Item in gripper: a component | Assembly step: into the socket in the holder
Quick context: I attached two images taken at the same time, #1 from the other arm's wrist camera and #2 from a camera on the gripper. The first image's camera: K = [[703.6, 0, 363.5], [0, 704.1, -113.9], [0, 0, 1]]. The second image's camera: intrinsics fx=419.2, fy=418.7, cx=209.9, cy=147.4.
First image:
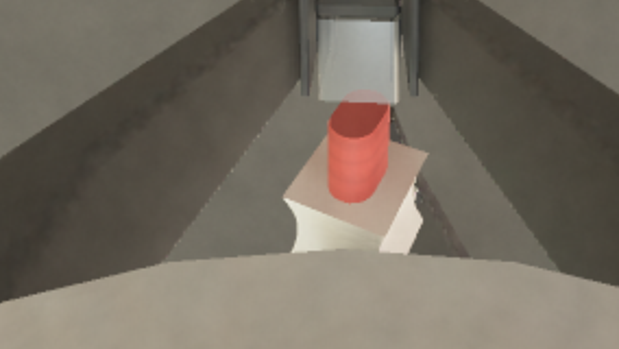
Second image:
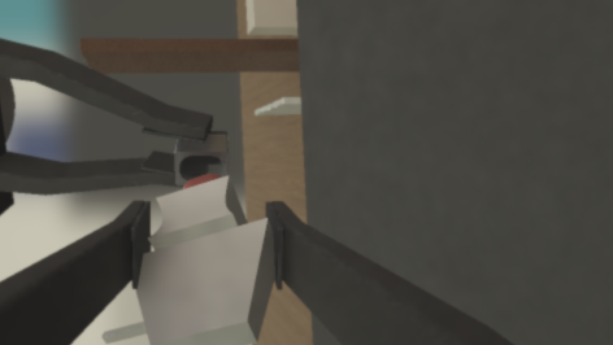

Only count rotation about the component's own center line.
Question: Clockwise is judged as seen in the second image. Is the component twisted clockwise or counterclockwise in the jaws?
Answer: Counterclockwise

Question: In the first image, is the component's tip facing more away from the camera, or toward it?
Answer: Toward
